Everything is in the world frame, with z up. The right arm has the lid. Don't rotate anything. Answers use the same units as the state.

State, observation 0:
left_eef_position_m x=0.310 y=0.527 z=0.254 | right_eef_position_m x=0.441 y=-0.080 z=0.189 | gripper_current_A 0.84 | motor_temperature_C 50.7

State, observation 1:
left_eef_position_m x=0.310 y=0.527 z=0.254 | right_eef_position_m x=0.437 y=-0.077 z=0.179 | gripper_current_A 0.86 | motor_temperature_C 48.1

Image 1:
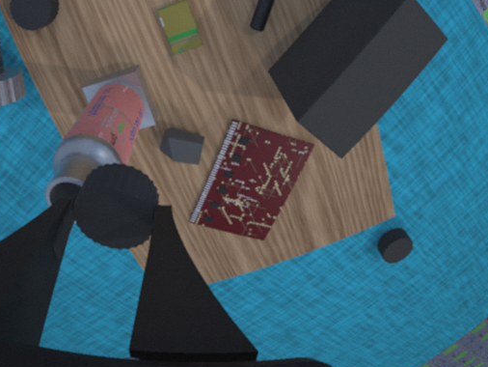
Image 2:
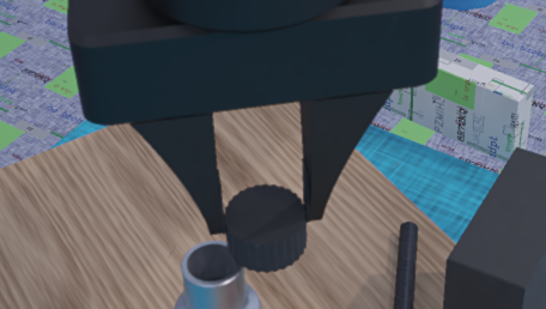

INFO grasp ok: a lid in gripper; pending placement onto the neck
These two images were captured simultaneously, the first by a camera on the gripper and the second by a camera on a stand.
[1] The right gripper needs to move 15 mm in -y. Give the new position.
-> x=0.437 y=-0.092 z=0.179
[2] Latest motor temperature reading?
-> 48.1 C
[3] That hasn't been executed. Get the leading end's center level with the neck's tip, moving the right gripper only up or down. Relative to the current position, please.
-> x=0.000 y=0.000 z=-0.001
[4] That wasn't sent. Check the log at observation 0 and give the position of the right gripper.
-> x=0.441 y=-0.080 z=0.189
